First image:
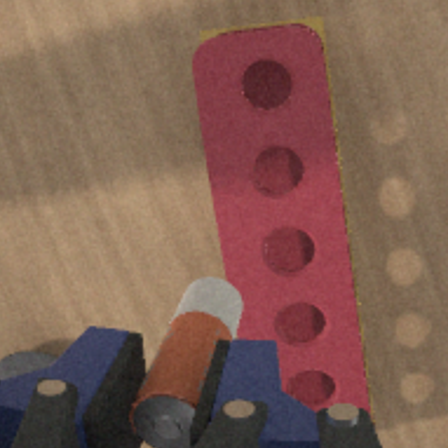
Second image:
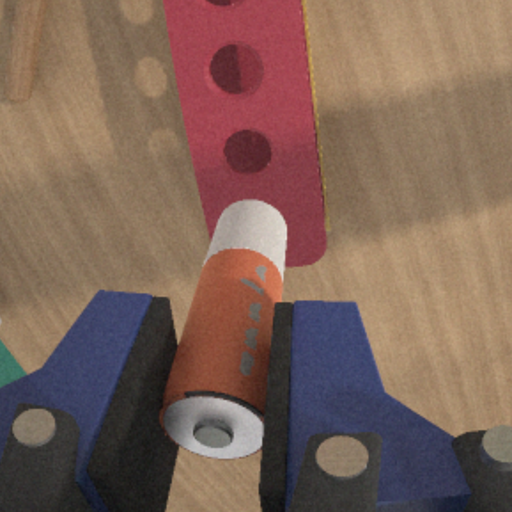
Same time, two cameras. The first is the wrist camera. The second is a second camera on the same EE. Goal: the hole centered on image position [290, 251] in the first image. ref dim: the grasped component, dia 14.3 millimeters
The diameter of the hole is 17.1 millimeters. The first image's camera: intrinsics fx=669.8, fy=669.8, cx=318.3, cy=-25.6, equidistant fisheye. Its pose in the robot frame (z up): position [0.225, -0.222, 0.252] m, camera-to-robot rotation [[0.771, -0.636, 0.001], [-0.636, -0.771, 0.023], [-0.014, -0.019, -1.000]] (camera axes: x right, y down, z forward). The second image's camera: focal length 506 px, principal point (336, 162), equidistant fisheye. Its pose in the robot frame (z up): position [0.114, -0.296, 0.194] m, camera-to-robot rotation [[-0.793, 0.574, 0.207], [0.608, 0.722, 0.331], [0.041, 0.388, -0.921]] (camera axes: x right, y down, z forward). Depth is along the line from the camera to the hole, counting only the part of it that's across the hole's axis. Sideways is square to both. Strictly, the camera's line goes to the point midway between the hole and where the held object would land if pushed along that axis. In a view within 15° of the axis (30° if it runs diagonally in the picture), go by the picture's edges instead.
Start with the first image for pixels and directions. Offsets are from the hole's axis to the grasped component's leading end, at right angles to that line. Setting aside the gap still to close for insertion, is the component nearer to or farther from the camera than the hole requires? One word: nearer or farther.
nearer

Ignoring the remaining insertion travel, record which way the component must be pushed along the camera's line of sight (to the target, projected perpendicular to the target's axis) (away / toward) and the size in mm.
Away, 12 mm
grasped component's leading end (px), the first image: (213, 302)
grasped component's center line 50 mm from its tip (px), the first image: (168, 425)
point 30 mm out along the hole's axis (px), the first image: (285, 288)
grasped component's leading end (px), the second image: (252, 230)
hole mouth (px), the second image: (233, 70)
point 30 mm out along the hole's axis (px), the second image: (216, 94)
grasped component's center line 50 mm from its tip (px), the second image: (214, 430)
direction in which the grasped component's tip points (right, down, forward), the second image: [-0.04, -0.38, 0.92]
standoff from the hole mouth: 73 mm
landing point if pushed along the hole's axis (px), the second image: (276, 118)
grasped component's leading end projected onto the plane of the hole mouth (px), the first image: (248, 207)

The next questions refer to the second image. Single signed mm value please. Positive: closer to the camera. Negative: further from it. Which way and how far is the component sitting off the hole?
-9

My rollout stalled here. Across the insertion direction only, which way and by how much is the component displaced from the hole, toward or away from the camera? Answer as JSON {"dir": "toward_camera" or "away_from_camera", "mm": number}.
{"dir": "away_from_camera", "mm": 9}

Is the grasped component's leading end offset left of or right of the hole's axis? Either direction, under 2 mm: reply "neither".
right

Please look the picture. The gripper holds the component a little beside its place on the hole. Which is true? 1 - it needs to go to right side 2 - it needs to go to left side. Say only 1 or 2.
2
